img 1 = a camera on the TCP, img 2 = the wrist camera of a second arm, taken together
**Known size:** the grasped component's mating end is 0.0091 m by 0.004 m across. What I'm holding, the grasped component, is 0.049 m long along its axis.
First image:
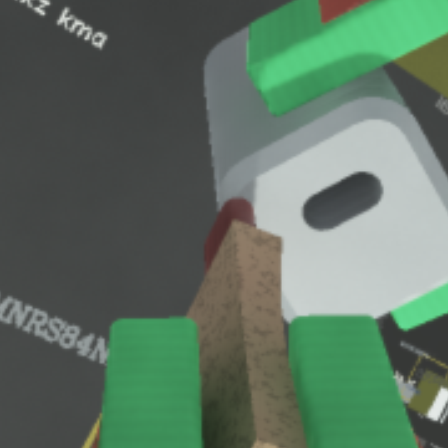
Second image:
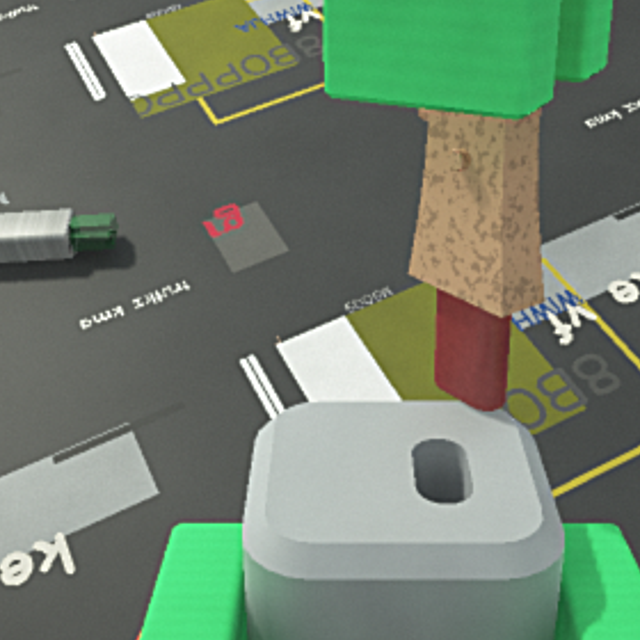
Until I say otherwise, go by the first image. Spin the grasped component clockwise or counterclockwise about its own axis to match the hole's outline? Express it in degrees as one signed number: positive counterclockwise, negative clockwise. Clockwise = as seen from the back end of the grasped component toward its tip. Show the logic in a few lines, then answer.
Across its tip, its midline runs from (214, 222) to (242, 233)
Matched to the hole, that would run from (220, 216) to (236, 239)
So it's rolled about 36° counterclockwise
=> -36

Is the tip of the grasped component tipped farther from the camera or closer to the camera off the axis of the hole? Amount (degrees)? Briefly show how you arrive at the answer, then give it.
If it were straight, the grasped component would be seen about 27° from end-on
It's seen about 28° from end-on
Its back end leans 28 - 27 = 1° farther from the camera, so its tip points closer to the camera
=> Closer, 1°
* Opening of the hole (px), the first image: (342, 201)
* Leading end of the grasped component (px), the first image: (228, 228)
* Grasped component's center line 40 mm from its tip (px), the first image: (248, 443)
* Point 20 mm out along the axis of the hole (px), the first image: (372, 284)
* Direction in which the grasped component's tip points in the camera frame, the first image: [0.01, -0.35, 0.94]
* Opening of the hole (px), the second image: (441, 469)
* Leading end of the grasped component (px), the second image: (469, 392)
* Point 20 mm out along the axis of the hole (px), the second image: (451, 270)
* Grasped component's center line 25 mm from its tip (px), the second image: (480, 160)
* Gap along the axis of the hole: 0.2 mm
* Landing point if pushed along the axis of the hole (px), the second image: (468, 394)
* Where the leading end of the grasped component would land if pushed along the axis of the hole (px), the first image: (228, 227)

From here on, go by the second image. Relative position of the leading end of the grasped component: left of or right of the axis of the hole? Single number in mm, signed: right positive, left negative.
2.2
